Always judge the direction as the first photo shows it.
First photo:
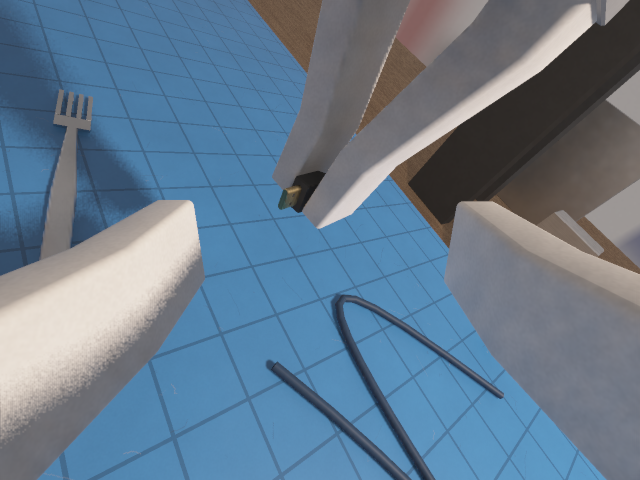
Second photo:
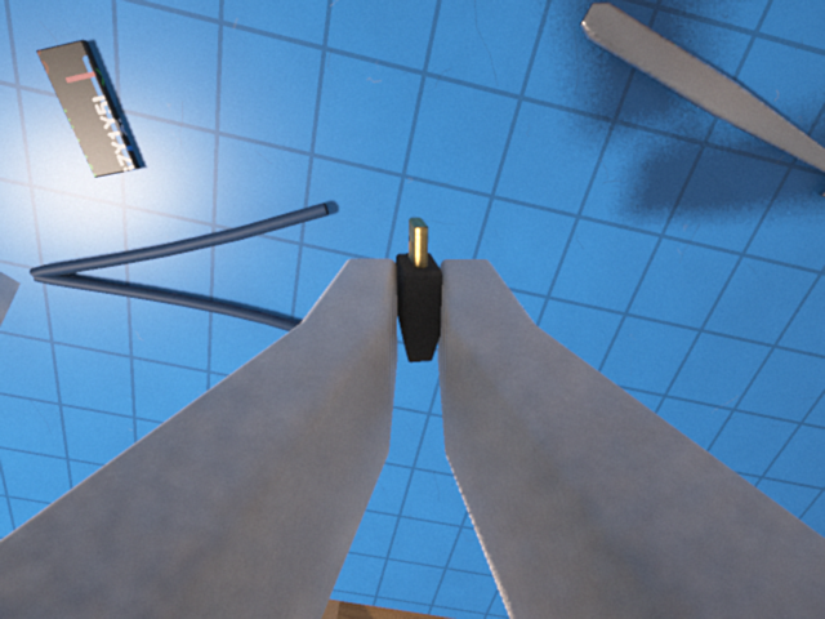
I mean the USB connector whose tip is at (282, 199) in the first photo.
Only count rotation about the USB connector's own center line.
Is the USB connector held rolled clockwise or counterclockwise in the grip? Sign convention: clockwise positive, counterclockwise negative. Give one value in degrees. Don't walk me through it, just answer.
-9.1
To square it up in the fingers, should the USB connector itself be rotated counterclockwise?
no
